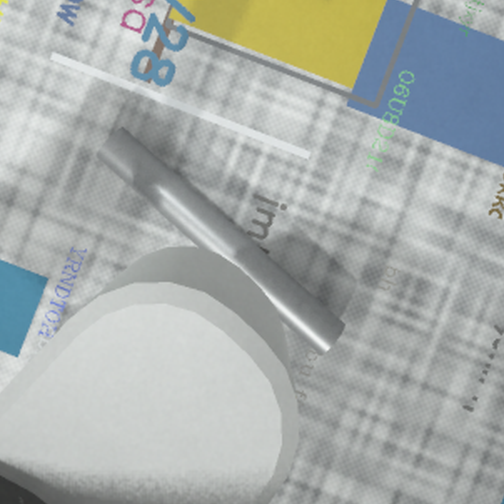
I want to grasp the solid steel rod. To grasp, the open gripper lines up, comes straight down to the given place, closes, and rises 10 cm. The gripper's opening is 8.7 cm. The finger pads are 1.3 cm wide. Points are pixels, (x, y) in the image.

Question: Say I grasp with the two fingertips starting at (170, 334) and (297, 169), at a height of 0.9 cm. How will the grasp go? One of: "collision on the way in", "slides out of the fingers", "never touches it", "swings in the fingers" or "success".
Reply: success
